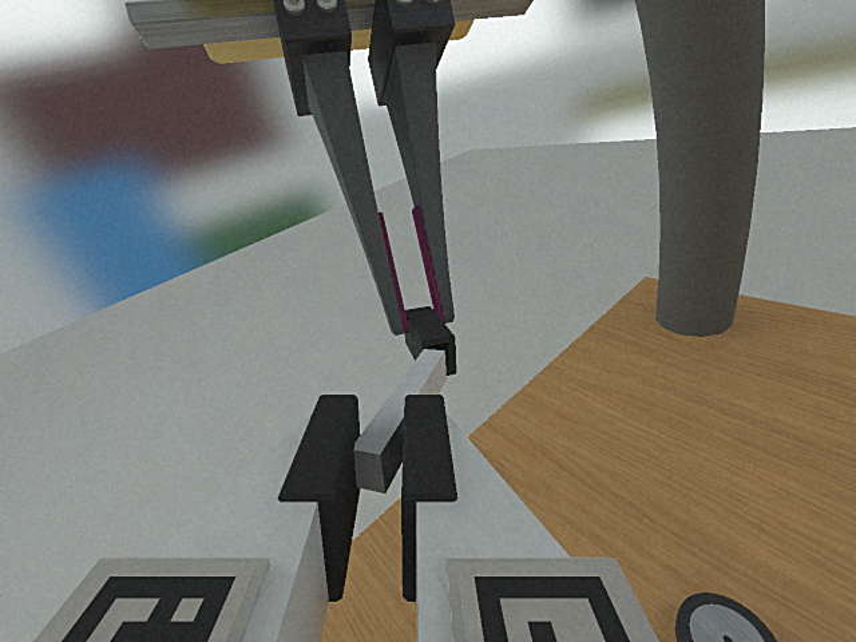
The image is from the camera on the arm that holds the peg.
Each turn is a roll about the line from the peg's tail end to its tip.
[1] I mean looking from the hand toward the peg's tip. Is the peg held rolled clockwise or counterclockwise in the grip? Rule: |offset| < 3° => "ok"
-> Counterclockwise
